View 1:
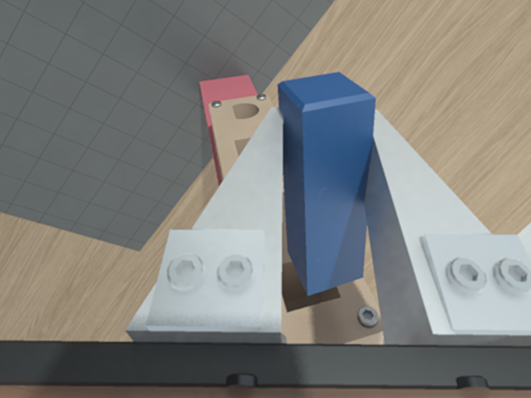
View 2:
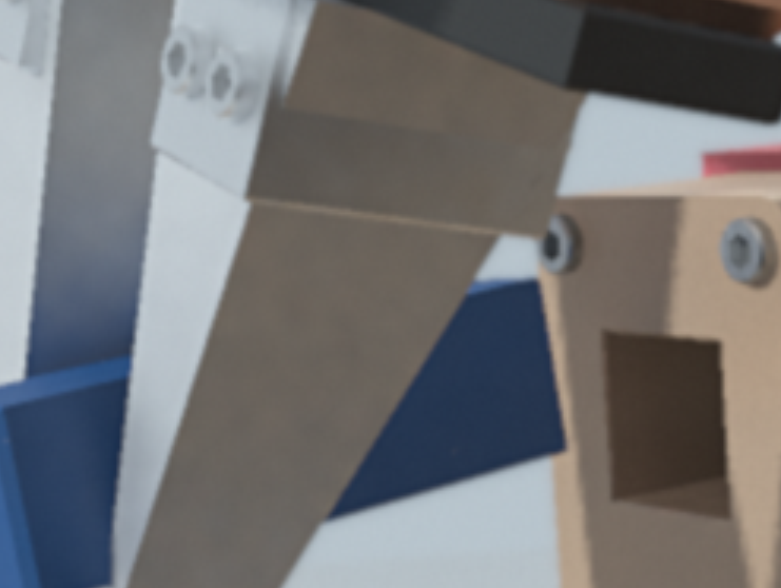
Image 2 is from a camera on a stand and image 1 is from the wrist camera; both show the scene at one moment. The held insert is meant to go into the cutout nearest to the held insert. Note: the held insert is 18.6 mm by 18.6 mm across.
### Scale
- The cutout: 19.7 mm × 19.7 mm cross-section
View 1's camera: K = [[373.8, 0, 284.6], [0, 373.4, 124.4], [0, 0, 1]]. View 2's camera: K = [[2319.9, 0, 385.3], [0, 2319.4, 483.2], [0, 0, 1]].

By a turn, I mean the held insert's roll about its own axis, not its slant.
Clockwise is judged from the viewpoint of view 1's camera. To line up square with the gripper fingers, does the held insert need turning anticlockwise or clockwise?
Clockwise
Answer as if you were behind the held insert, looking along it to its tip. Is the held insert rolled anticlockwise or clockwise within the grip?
Anticlockwise
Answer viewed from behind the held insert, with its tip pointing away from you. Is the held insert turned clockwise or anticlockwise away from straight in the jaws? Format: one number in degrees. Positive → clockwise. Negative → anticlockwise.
-18
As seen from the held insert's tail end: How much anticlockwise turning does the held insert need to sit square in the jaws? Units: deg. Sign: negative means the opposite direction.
-18
